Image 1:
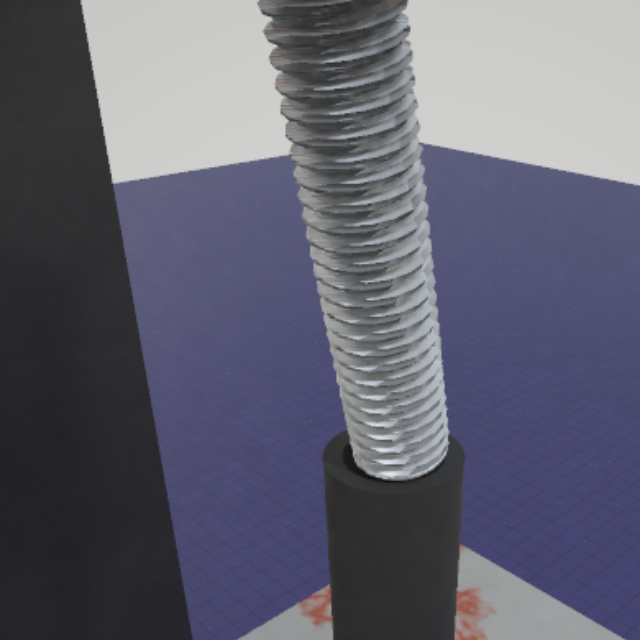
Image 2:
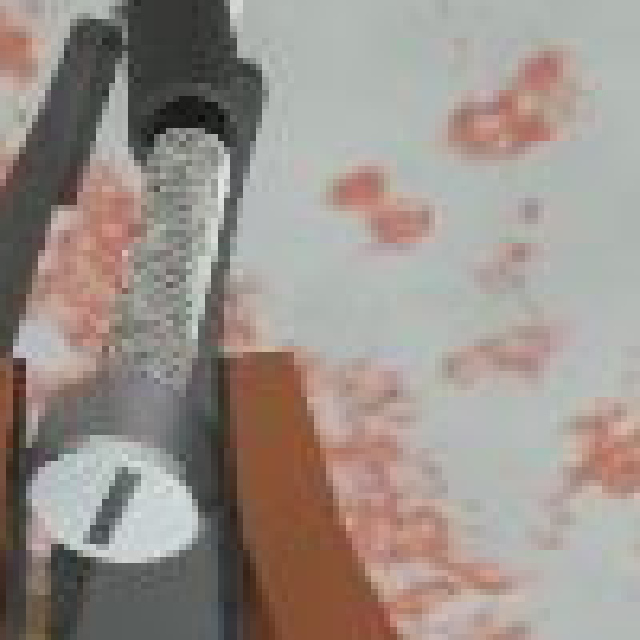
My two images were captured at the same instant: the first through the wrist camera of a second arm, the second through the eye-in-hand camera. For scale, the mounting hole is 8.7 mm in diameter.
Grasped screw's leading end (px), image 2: (191, 157)
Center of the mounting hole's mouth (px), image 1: (393, 454)
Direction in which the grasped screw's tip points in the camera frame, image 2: [0.24, -0.64, 0.73]
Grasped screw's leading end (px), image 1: (401, 448)
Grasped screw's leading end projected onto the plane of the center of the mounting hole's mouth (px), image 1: (401, 463)
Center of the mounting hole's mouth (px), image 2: (189, 136)
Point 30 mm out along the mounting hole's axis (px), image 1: (393, 42)
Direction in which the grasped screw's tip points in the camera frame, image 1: [0.12, 0.69, 0.71]
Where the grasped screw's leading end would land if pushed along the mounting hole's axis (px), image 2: (190, 150)
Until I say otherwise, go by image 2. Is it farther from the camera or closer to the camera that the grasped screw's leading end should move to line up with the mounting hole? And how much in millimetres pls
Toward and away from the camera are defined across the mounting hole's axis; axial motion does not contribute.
1.6 mm closer
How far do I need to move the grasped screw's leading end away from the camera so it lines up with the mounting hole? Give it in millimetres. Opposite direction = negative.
-1.6
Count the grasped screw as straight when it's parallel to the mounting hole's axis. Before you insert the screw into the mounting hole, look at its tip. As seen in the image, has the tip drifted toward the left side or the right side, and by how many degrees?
The right side, 11 degrees
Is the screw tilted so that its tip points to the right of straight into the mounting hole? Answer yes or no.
yes
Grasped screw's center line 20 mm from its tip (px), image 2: (160, 298)
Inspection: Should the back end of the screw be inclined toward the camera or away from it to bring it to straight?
The back end should be inclined 9° toward the camera.
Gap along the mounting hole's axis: 1.4 mm
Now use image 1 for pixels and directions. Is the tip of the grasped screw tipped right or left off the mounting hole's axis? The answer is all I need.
Right
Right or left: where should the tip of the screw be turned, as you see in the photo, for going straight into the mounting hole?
left
